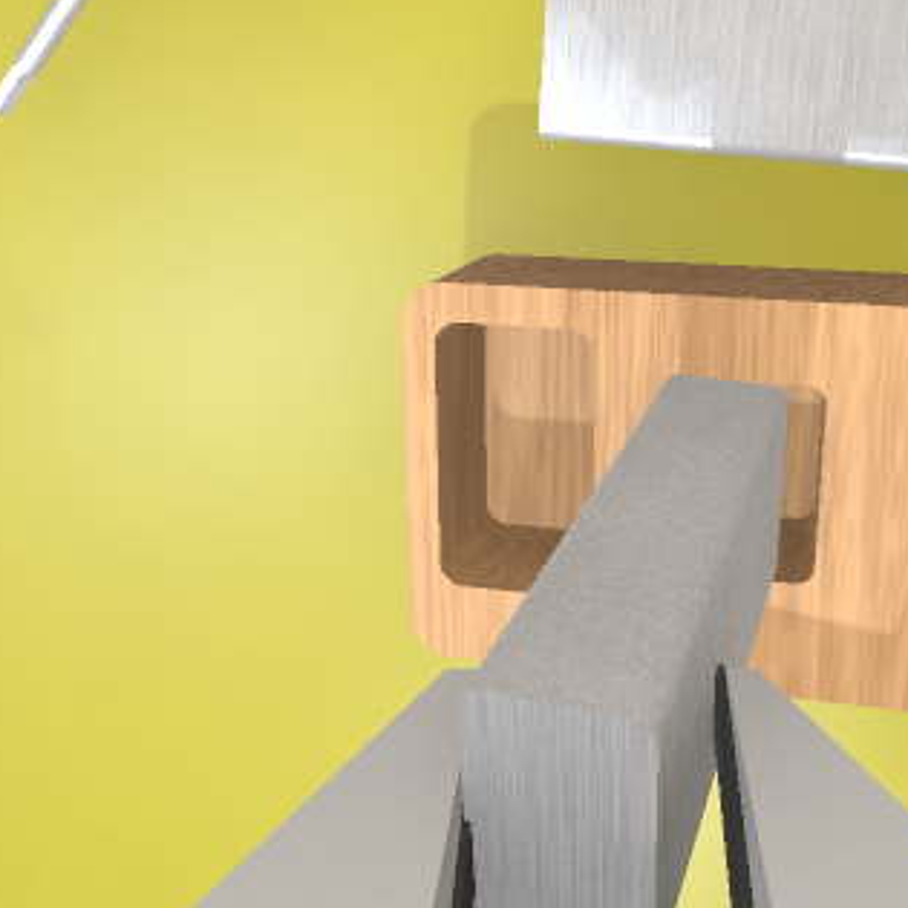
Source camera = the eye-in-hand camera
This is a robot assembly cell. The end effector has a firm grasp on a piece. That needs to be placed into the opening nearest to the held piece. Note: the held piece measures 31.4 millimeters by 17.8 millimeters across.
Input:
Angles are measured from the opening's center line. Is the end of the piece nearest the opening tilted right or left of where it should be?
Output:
right

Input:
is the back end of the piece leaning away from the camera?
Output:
yes

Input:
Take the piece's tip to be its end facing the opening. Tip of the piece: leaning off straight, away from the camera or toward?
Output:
Toward

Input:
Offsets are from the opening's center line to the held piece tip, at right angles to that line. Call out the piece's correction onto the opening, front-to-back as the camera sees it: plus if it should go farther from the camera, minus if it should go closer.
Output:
+3 mm

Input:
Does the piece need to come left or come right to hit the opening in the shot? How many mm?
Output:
Right, 6 mm
